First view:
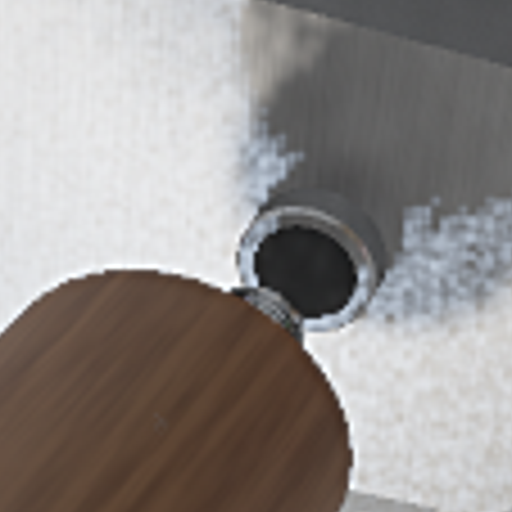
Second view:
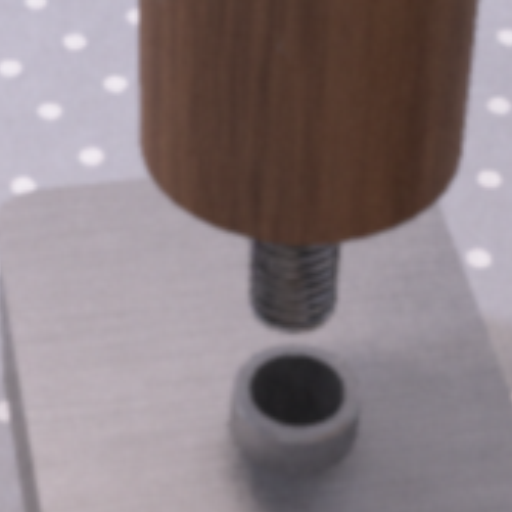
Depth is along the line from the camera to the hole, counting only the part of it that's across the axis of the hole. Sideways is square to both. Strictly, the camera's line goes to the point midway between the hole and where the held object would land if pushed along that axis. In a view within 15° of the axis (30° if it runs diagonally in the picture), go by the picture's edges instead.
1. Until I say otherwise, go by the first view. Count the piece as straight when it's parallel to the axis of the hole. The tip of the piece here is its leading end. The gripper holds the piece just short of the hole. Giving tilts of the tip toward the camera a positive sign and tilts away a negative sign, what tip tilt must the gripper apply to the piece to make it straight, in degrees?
-3°

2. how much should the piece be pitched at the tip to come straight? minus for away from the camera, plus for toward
-3°

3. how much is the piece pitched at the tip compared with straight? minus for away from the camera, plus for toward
+3°

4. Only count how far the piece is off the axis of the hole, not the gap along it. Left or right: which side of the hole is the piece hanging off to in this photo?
left

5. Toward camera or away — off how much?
1.3 mm away from the camera.

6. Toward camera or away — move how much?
1.3 mm toward the camera.

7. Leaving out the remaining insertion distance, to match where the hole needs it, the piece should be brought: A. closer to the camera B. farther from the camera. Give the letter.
A

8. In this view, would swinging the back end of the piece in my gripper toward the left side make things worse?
Yes

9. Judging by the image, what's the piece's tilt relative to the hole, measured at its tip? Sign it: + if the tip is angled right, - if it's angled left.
3°

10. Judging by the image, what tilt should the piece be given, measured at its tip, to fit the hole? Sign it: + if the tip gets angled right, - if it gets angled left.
-3°
